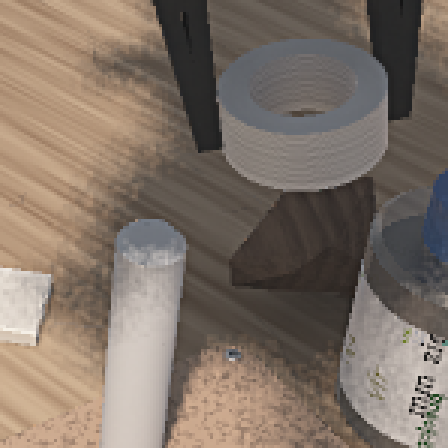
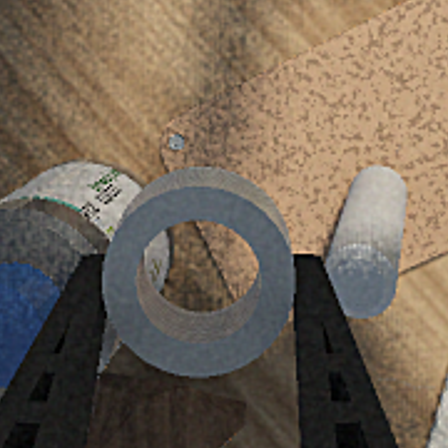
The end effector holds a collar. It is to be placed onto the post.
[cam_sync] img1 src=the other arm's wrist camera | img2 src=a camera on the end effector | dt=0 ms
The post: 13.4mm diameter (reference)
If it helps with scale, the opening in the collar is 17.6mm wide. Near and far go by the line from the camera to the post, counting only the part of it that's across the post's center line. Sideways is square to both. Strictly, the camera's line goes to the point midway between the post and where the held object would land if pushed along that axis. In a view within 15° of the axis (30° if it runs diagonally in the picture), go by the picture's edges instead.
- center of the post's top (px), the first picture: (152, 234)
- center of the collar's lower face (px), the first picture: (304, 141)
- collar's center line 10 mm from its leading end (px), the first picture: (302, 92)
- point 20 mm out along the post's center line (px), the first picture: (161, 148)
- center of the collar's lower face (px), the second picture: (202, 255)
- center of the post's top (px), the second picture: (358, 285)
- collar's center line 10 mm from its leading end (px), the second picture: (199, 278)
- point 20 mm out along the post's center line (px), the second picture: (348, 329)
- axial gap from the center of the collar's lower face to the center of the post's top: 31.5 mm
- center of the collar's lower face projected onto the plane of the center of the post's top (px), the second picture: (241, 199)
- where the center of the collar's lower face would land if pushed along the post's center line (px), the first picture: (279, 282)
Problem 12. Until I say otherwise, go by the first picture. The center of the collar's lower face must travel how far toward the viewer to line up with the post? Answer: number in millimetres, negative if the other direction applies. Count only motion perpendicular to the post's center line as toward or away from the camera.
-8.4
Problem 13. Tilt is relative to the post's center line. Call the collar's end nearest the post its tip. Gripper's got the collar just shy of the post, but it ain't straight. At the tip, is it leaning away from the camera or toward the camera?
Away
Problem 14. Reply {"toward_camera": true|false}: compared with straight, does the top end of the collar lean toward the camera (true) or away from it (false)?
{"toward_camera": true}
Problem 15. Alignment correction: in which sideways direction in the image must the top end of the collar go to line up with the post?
Right
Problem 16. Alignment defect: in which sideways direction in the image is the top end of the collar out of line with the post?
Left
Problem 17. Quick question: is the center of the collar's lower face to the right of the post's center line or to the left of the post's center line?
right
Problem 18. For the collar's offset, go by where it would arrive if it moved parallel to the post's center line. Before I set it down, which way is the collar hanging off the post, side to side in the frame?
Right
